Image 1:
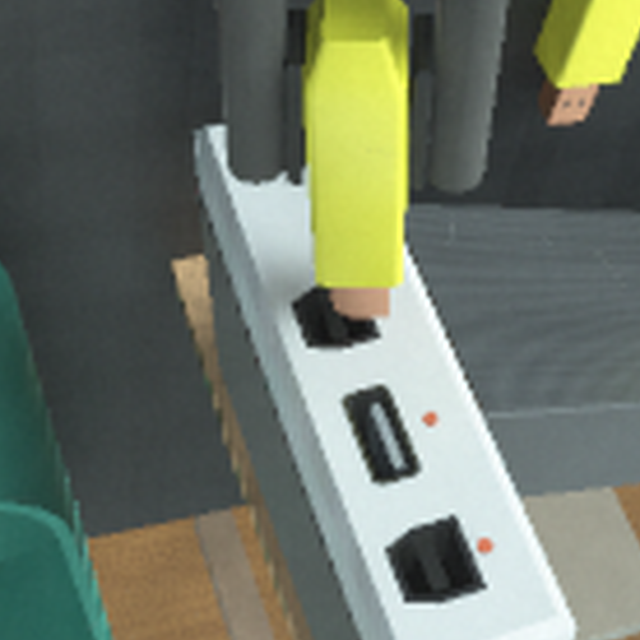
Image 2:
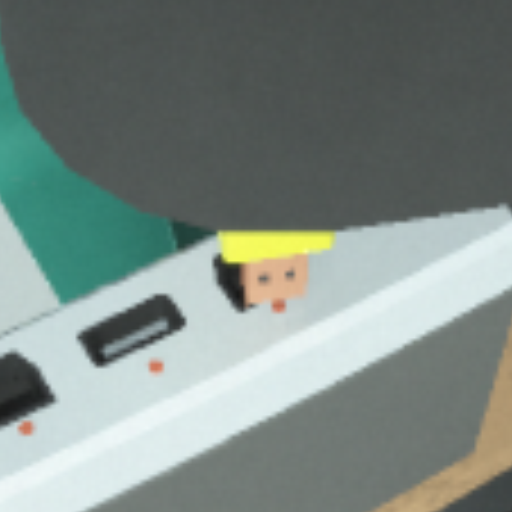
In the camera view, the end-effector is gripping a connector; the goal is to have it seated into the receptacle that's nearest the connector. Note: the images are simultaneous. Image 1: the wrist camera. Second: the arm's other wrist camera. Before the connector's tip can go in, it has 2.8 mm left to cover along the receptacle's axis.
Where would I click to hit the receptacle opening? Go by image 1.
x=333, y=316

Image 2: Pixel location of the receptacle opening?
x=253, y=271

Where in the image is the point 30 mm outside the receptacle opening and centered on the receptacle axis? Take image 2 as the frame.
x=255, y=131

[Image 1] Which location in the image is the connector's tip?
x=361, y=293

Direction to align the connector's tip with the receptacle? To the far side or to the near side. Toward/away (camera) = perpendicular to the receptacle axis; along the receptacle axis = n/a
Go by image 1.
Near side

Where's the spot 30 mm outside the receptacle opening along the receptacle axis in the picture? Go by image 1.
x=332, y=177

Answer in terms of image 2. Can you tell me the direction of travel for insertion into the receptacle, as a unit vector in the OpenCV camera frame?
[-0.03, 0.68, 0.73]

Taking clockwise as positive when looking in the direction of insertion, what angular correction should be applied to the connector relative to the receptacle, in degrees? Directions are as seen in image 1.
-20°

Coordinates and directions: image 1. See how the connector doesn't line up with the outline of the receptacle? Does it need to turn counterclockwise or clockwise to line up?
counterclockwise

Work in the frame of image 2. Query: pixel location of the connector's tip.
x=272, y=279

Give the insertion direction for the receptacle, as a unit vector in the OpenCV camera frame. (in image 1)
[-0.02, 0.67, 0.74]

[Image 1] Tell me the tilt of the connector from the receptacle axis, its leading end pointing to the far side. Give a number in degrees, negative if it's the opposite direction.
1

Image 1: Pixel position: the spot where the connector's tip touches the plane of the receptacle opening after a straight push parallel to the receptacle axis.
x=361, y=305

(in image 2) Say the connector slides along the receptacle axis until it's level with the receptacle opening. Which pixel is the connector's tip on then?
x=271, y=290
